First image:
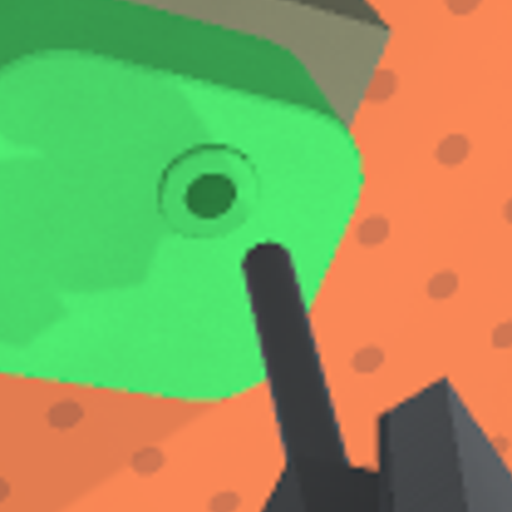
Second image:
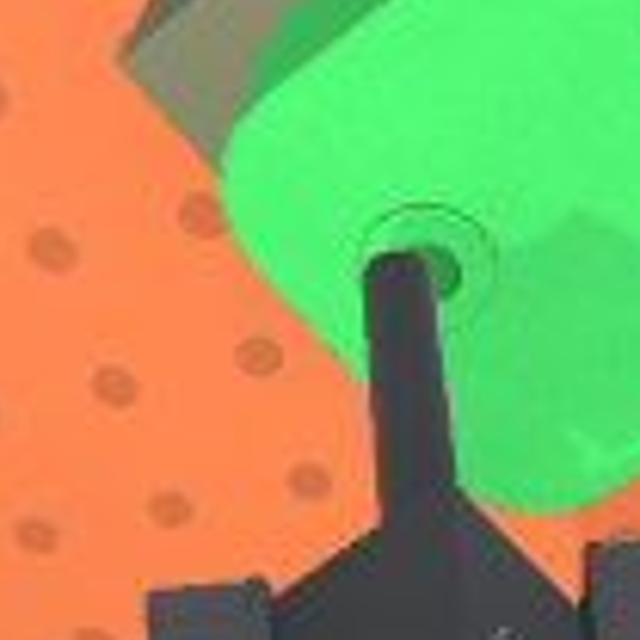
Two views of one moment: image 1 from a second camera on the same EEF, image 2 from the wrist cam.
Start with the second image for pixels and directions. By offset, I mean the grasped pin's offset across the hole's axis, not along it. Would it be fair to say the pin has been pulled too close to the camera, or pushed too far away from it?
pulled
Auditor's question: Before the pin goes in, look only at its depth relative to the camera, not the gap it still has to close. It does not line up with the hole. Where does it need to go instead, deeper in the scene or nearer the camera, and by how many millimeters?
Deeper in the scene, 4.9 mm
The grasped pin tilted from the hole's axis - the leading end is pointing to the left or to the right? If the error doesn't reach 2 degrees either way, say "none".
left
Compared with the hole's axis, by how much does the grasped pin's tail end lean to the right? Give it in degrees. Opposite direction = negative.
7
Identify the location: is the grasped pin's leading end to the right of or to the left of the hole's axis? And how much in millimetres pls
2.6 mm left
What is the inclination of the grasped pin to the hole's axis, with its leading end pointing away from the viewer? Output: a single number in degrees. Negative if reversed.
-1
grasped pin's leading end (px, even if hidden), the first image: (266, 260)
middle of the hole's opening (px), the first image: (210, 196)
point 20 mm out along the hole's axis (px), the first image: (251, 284)
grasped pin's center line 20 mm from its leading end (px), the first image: (293, 368)
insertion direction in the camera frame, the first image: [-0.30, -0.49, 0.82]
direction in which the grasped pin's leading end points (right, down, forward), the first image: [-0.18, -0.54, 0.82]
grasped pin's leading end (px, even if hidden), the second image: (396, 278)
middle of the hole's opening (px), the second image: (426, 274)
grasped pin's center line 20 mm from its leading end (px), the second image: (409, 410)
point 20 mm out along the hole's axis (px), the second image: (412, 390)
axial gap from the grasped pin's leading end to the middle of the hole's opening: 10.6 mm
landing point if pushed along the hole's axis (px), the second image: (404, 221)
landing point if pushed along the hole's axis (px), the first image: (244, 215)
